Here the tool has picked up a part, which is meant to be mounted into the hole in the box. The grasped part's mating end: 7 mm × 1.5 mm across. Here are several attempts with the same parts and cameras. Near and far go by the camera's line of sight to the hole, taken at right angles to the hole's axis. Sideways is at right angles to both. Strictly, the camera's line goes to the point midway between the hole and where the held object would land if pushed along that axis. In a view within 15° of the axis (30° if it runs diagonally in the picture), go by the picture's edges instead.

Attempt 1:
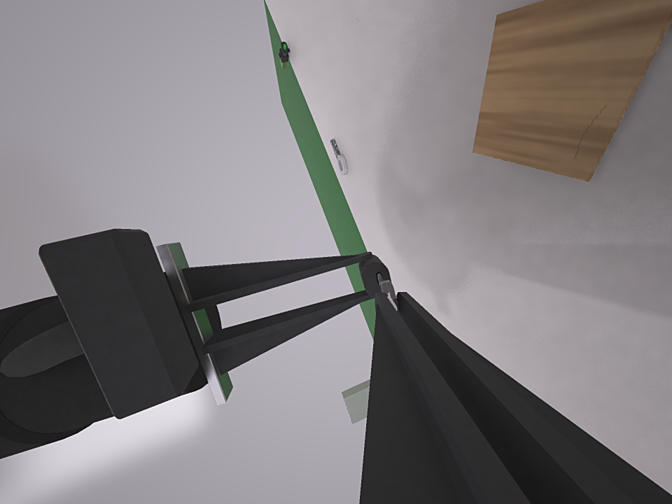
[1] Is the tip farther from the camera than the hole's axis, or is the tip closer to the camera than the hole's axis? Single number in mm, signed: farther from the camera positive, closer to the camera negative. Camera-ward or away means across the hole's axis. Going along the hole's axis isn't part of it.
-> 0.0
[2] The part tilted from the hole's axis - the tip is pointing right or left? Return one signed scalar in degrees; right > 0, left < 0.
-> 0
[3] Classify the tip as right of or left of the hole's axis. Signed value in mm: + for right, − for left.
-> 0.0
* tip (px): (379, 279)
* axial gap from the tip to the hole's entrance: 0.6 mm

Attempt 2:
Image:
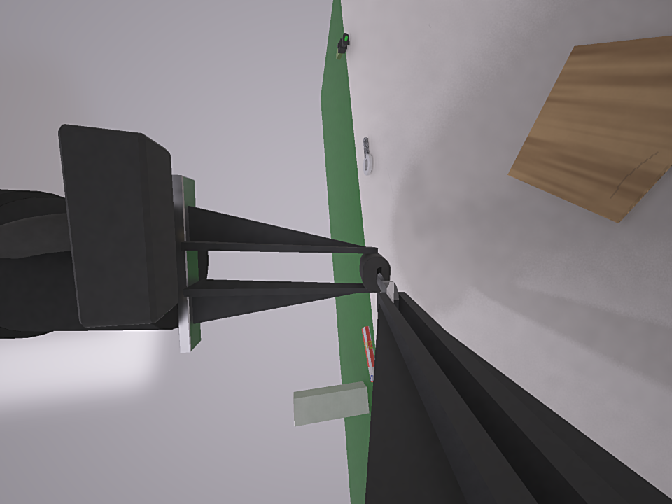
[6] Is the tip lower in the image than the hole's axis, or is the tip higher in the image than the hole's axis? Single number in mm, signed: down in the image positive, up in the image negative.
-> +2.6
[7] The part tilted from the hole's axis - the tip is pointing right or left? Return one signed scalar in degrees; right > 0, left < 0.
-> -2
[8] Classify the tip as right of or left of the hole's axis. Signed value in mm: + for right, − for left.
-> -0.3
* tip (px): (378, 278)
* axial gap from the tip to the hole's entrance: 0.3 mm

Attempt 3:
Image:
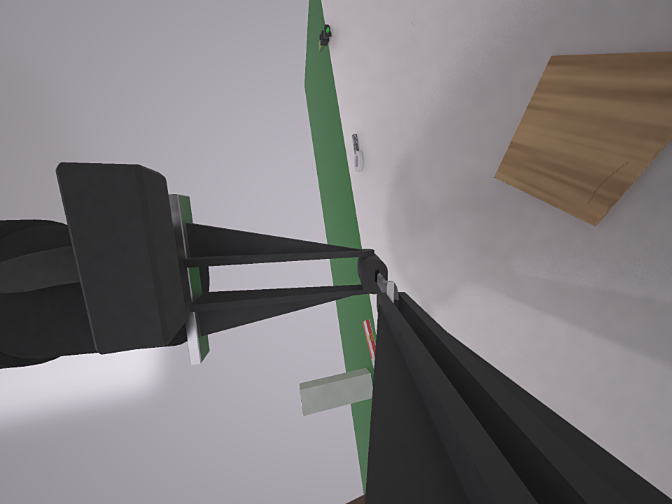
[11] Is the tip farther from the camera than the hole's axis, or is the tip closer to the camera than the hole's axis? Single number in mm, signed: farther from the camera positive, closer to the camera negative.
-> 0.0
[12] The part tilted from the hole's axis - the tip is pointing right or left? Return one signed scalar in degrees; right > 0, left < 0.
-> 0
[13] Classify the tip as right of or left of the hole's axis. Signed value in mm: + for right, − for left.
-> 0.0
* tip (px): (378, 278)
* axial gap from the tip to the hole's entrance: 5.1 mm

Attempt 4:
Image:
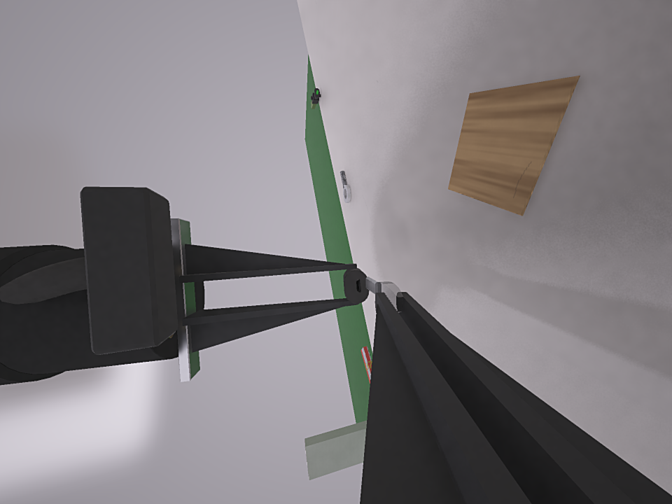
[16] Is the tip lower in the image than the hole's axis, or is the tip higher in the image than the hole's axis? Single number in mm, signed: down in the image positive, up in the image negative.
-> -3.9
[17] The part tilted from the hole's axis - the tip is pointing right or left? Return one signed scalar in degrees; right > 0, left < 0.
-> -13
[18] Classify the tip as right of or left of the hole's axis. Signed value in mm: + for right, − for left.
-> +3.4
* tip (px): (366, 282)
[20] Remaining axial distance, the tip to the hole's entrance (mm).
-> Can't tell exactly when looking along the axis: roughly 4 to 19 mm. A side view would settle it.
